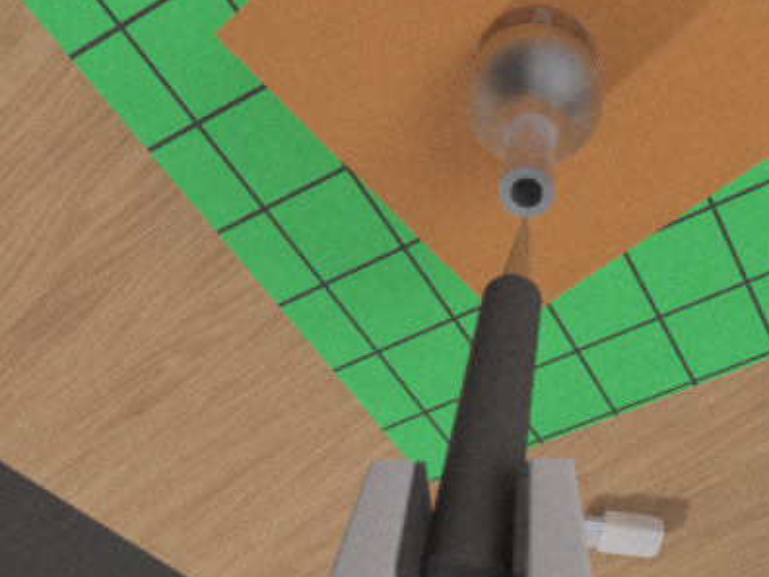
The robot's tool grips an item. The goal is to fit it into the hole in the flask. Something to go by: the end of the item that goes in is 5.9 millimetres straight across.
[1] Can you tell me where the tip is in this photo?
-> [525, 219]
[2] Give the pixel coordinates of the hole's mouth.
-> [526, 192]
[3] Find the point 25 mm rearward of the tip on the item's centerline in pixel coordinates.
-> [515, 279]
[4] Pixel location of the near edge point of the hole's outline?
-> [527, 177]
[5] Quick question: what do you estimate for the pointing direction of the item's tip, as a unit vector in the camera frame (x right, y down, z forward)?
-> [0.04, -0.51, 0.86]
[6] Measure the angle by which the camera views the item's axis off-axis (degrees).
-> 26
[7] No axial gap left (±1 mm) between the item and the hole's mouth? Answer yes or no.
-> No
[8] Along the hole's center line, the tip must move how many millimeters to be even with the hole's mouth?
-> 8.0 mm
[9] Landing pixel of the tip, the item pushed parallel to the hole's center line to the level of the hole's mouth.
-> [527, 201]
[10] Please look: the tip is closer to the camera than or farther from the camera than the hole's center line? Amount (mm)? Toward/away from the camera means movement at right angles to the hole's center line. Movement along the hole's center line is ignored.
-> 2.1 mm farther
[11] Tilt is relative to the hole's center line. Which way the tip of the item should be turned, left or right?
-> It should be turned to the left.
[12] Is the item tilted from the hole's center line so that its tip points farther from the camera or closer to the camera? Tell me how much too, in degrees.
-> 2° farther
